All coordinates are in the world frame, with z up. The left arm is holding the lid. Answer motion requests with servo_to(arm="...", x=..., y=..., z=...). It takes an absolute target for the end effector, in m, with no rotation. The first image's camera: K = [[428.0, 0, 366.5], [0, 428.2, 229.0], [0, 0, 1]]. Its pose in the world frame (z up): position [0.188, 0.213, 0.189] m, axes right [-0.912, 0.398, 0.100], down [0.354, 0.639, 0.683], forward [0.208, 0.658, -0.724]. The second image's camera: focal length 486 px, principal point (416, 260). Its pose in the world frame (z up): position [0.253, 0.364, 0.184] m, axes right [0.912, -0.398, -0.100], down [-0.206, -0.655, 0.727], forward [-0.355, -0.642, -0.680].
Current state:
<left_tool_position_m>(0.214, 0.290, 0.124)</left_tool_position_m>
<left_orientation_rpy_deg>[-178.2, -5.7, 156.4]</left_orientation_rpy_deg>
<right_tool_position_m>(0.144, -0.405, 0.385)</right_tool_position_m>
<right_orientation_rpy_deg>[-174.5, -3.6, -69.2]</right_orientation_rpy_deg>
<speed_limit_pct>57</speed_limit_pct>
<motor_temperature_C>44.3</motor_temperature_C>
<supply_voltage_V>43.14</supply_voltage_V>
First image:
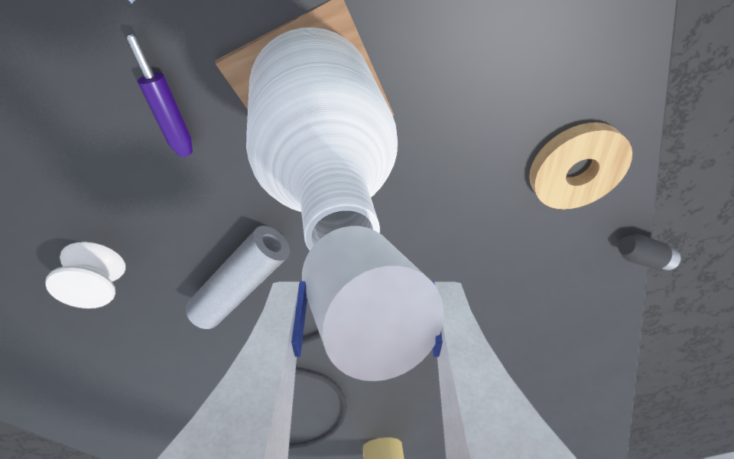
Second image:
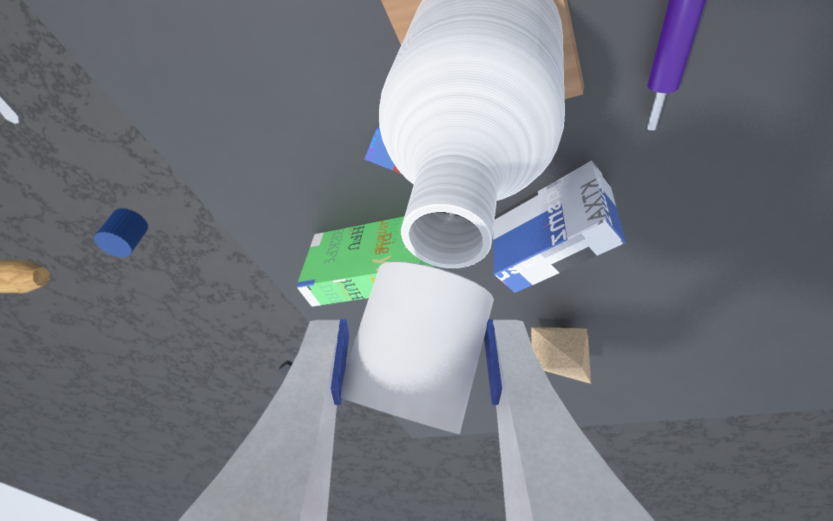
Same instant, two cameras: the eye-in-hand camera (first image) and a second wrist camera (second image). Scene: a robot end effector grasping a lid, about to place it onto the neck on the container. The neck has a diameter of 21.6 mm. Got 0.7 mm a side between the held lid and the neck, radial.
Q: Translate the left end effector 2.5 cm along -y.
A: servo_to(arm="left", x=0.214, y=0.265, z=0.124)
